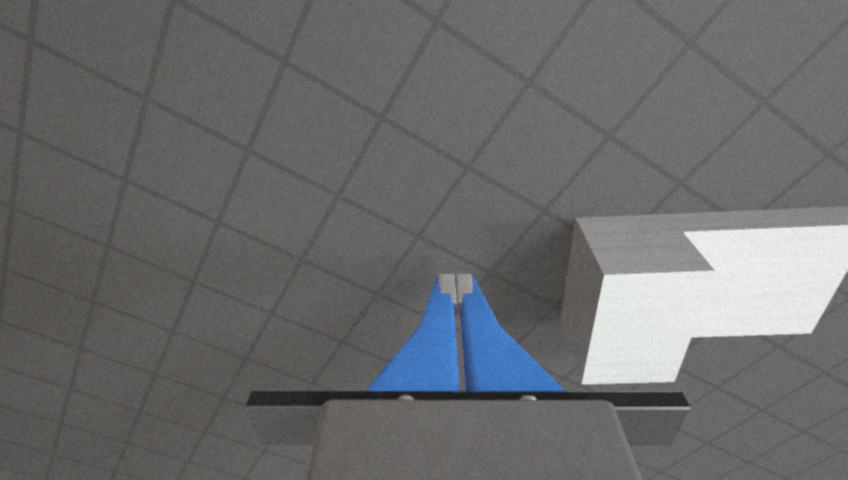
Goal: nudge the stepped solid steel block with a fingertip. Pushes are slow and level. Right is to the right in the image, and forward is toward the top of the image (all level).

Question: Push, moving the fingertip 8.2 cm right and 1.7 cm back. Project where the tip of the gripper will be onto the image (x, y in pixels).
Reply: [644, 312]

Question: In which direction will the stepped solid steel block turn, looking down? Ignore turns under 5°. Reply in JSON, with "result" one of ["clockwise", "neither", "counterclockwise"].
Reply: {"result": "counterclockwise"}

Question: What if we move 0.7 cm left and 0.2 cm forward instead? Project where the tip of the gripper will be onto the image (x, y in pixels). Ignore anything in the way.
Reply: [438, 277]

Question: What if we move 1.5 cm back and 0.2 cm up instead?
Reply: [453, 311]

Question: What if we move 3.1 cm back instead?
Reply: [452, 334]

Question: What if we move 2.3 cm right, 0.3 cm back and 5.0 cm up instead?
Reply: [533, 385]

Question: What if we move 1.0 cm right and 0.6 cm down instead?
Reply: [478, 272]

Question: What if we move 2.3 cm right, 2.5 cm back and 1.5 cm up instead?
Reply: [509, 352]

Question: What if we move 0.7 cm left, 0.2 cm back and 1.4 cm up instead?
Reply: [439, 308]

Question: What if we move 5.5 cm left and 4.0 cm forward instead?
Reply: [308, 195]
